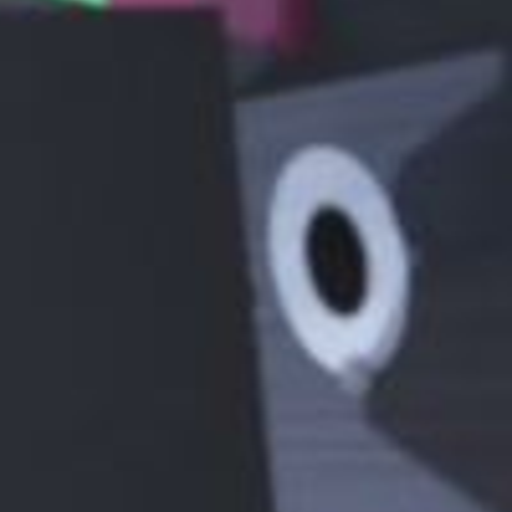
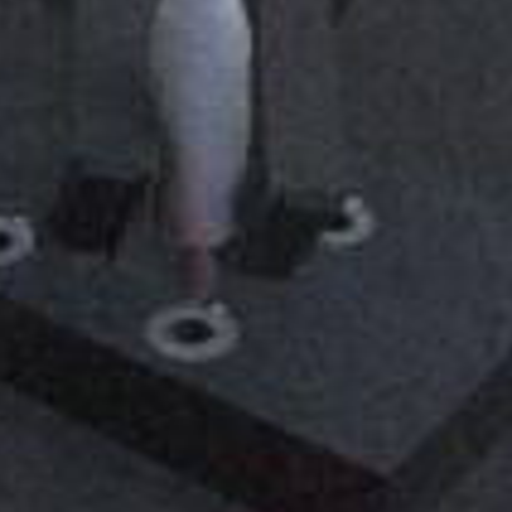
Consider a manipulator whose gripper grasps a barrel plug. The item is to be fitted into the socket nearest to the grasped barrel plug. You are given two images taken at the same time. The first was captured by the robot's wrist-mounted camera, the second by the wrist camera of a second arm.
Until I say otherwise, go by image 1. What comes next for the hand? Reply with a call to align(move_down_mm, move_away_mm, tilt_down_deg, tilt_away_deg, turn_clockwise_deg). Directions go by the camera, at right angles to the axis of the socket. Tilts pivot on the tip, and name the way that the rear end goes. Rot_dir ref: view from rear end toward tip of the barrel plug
align(-0.4, -0.4, 1, 1, 0)
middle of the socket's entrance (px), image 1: (337, 260)
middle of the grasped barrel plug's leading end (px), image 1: (239, 287)
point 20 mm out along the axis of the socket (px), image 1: (7, 325)
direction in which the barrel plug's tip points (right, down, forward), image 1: [0.86, -0.04, 0.52]
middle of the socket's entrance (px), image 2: (191, 332)
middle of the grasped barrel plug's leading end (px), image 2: (196, 292)
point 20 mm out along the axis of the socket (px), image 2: (196, 200)
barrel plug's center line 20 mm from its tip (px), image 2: (199, 157)
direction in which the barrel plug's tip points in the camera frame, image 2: [0.04, 0.87, 0.49]
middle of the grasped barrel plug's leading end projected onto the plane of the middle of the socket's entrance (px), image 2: (195, 331)
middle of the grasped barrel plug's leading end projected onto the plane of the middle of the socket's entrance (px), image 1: (334, 269)

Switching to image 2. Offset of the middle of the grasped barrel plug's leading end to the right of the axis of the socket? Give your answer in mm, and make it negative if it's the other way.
1
